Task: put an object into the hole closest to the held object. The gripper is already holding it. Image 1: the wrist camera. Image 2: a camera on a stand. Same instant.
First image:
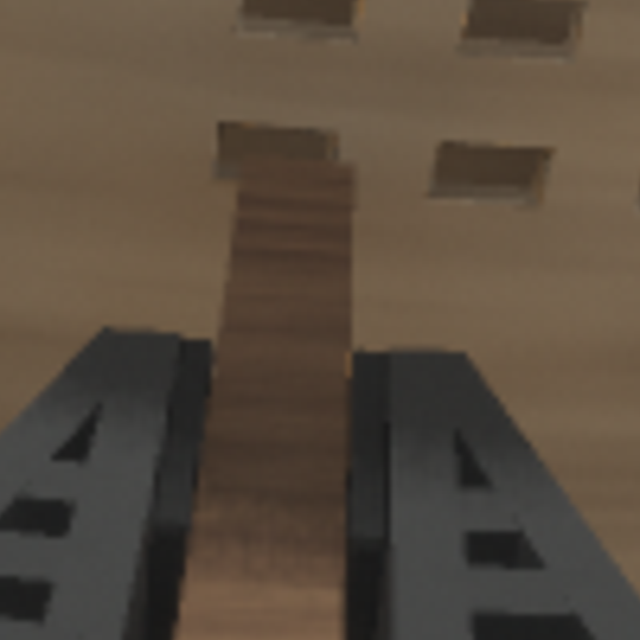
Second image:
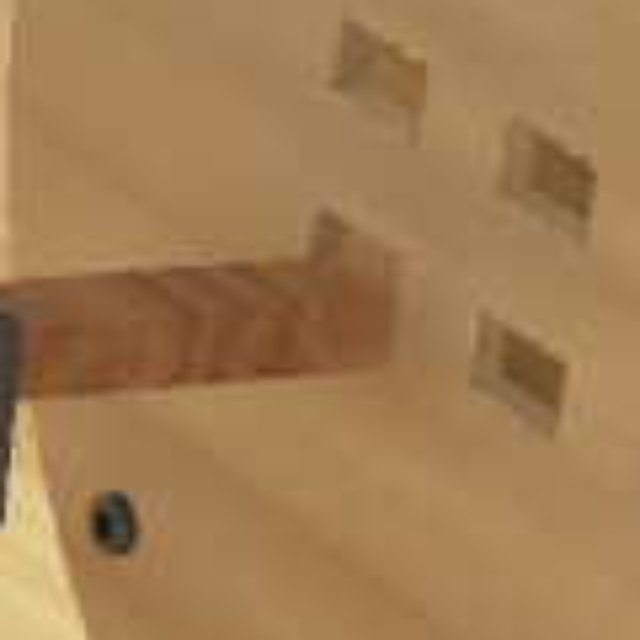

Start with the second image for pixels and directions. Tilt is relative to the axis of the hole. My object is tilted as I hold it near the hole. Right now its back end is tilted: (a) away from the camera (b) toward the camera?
a
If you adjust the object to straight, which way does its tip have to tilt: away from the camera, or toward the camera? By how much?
Away from the camera, 4 degrees
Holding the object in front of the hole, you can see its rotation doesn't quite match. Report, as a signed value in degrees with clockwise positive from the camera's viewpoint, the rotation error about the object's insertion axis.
-5 degrees
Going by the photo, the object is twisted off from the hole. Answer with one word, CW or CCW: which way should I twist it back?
CW
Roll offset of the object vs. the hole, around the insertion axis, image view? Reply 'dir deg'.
ccw 5
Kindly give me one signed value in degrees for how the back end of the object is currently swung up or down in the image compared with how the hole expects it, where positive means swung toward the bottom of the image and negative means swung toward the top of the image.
-6°
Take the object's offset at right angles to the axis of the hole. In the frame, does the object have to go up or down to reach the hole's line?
It has to go up in the frame.
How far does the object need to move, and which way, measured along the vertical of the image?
3 mm toward the top
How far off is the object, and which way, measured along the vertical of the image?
3 mm toward the bottom
